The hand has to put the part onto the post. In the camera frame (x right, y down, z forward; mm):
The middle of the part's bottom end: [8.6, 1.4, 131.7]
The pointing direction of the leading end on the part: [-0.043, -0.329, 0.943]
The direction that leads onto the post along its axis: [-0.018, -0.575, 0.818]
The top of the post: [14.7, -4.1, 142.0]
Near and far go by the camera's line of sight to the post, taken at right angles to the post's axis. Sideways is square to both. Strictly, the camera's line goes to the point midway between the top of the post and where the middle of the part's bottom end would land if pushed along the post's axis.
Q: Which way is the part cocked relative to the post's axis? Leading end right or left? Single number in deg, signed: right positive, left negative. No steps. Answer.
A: -4
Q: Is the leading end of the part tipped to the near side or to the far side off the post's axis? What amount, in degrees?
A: Far side, 15°
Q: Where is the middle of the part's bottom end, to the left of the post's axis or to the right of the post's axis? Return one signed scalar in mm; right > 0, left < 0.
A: -6.0
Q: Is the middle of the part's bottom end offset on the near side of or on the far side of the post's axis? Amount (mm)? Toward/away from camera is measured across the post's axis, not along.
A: Near side, 2.4 mm
